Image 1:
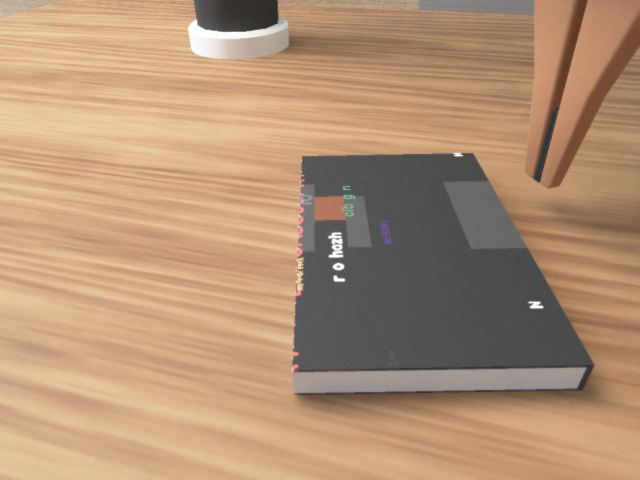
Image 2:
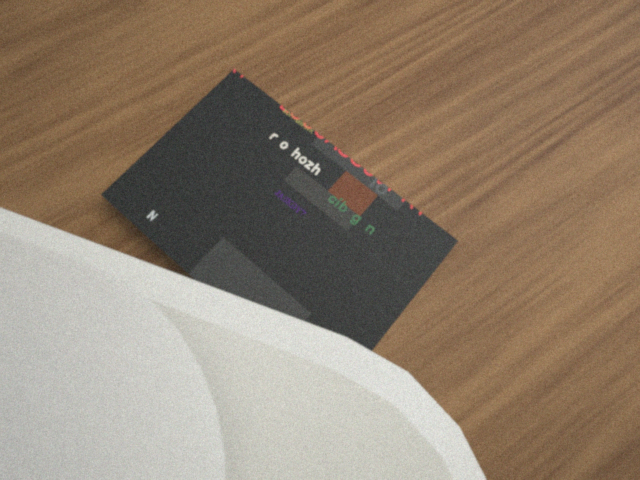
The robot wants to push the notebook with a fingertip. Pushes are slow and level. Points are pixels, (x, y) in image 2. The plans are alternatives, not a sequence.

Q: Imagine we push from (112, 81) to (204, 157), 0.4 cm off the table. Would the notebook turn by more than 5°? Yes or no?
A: No

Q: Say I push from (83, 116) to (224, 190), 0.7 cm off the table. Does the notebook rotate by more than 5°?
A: No

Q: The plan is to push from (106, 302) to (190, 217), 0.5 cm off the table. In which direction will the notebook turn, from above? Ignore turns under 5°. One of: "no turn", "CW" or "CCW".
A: CW

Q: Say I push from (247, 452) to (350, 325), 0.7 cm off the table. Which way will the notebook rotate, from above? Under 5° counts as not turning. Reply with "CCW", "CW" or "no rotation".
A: CCW

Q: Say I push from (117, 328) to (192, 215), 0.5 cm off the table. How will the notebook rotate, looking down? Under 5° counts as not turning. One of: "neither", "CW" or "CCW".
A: CW

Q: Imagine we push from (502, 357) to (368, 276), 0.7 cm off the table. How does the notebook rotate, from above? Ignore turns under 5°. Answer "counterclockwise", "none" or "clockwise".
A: none

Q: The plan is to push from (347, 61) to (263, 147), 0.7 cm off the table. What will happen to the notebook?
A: It slides, and turns counterclockwise by about 15° (seen from above).

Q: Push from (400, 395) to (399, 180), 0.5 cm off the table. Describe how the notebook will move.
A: It slides, and turns counterclockwise by about 30° (seen from above).

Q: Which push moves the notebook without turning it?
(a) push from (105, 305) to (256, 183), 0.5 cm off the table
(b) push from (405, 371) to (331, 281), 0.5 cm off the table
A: (b)

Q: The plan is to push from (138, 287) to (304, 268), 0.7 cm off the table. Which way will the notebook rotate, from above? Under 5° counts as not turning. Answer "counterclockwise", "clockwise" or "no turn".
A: counterclockwise
